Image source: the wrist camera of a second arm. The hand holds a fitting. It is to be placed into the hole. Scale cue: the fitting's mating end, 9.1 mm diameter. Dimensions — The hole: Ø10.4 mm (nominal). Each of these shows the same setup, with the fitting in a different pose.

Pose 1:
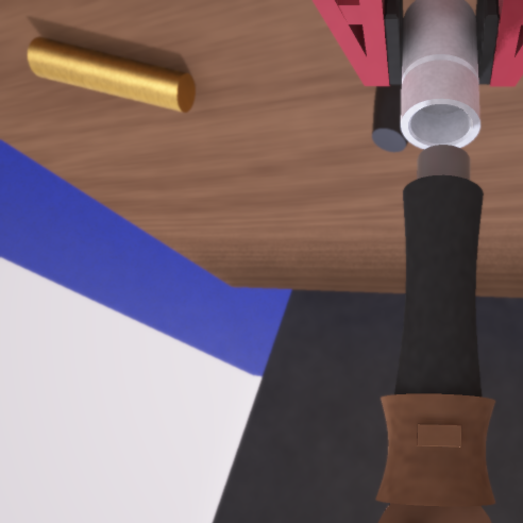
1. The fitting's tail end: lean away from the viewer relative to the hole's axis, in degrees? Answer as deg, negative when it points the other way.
5

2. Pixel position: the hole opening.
[440, 126]

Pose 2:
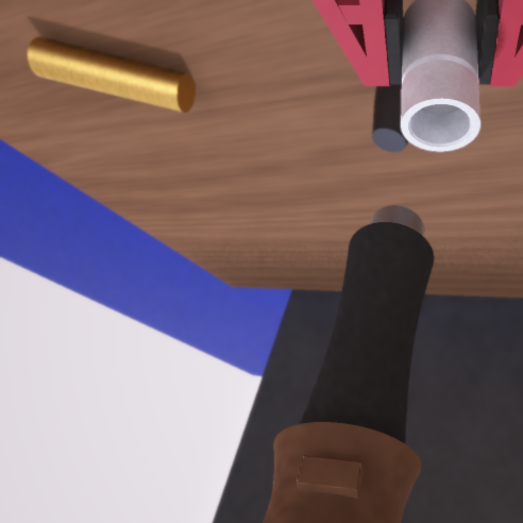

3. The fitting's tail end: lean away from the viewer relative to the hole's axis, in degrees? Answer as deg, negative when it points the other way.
-19

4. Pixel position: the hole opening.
[440, 126]

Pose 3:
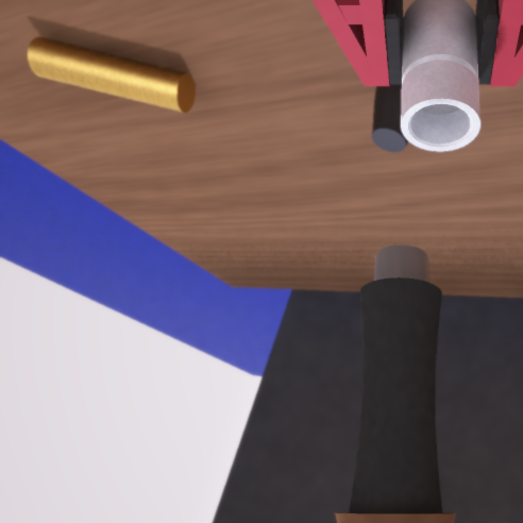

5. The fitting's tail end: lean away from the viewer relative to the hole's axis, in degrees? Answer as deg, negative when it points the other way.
0

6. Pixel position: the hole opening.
[440, 126]

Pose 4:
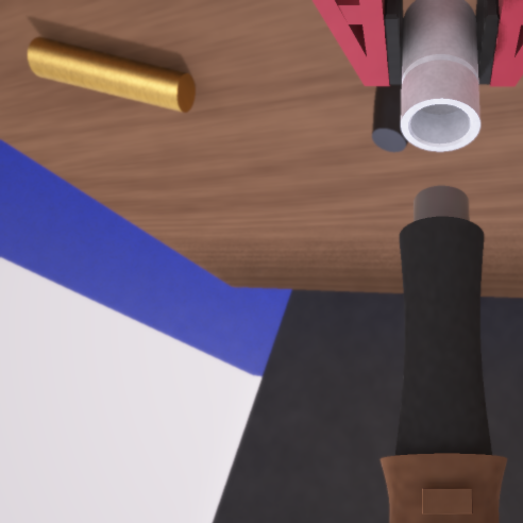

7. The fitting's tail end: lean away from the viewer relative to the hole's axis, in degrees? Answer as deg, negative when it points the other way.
0

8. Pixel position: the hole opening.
[440, 126]

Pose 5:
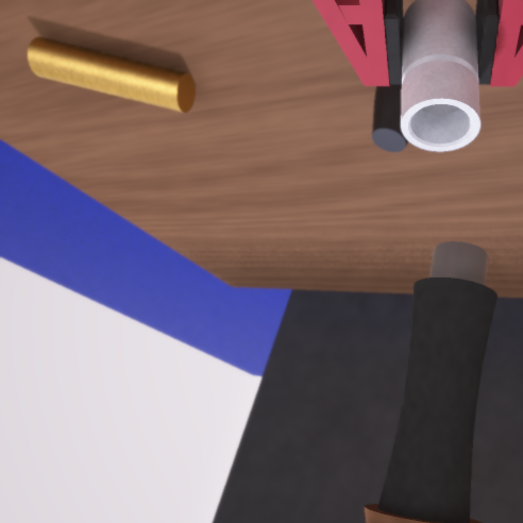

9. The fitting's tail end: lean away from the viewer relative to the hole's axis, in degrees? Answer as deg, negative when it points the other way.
5

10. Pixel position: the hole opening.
[440, 126]

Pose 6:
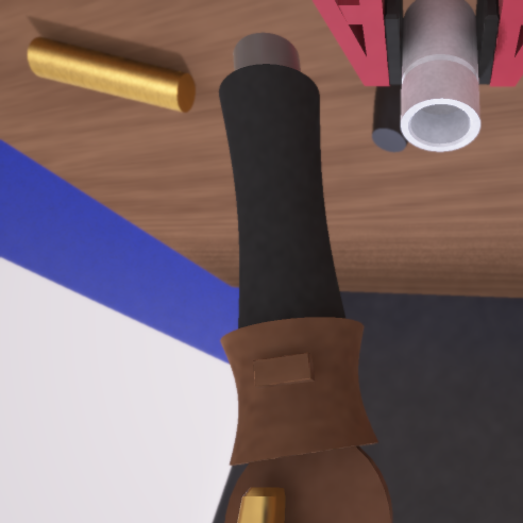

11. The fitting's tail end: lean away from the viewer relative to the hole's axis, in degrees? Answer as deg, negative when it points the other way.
5

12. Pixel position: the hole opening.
[440, 126]

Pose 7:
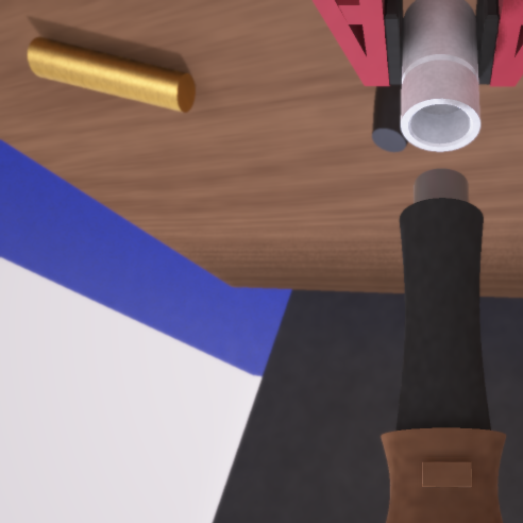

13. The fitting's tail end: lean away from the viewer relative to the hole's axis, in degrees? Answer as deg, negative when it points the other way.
0

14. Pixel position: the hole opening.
[440, 126]

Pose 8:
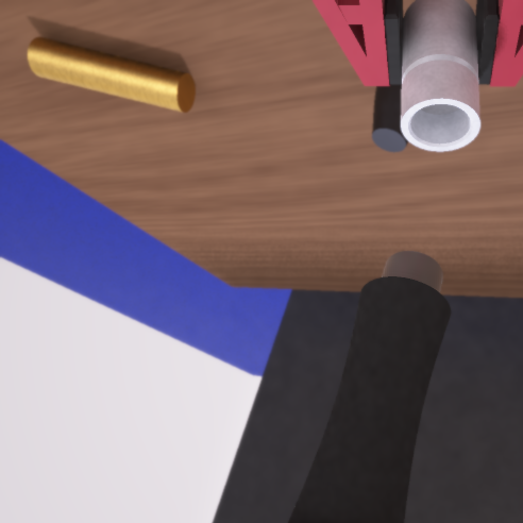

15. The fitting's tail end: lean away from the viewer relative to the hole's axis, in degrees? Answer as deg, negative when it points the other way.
-14

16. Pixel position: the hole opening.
[440, 126]
